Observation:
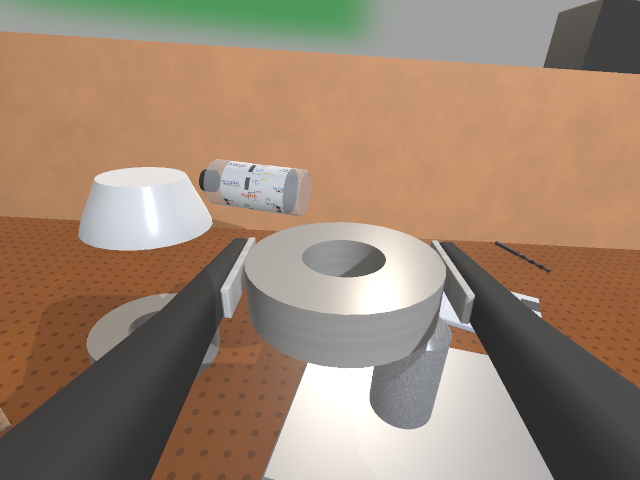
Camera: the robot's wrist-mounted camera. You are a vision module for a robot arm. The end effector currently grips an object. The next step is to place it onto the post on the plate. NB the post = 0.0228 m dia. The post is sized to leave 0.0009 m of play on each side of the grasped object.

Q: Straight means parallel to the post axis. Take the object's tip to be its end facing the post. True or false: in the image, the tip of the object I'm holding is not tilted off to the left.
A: True

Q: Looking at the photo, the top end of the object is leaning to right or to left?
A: left

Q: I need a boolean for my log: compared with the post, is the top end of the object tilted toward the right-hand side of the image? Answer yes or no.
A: no

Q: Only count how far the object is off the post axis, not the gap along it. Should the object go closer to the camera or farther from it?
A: Farther

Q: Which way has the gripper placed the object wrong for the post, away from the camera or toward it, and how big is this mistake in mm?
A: Toward the camera, 8 mm.

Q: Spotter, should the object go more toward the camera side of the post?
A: No

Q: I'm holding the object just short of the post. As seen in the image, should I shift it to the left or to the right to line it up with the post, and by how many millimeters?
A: To the right, 24 mm
